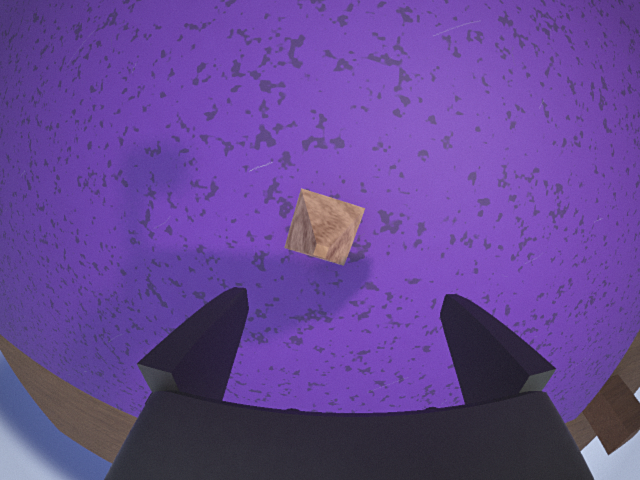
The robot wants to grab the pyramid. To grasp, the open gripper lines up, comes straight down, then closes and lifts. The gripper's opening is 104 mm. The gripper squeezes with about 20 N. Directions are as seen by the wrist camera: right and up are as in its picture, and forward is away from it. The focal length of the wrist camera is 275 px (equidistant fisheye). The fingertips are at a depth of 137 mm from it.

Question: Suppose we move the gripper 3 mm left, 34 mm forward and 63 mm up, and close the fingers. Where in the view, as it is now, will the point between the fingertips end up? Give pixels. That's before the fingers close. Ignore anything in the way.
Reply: (337, 191)

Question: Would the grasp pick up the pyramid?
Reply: No.

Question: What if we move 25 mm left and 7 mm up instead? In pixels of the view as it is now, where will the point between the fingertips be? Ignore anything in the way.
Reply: (298, 291)

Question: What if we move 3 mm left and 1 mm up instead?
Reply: (342, 303)

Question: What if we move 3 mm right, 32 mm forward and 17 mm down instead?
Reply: (347, 317)

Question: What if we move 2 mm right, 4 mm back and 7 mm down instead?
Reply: (351, 319)
